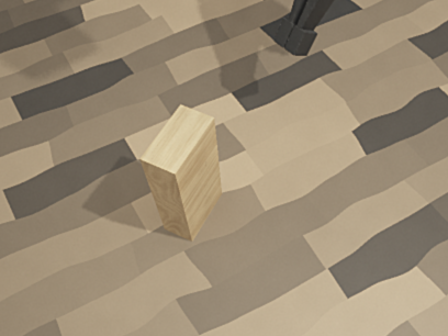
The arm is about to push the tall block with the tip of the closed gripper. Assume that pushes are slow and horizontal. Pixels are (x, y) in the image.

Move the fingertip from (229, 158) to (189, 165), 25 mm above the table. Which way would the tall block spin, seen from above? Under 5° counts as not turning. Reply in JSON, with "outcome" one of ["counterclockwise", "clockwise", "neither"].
{"outcome": "counterclockwise"}
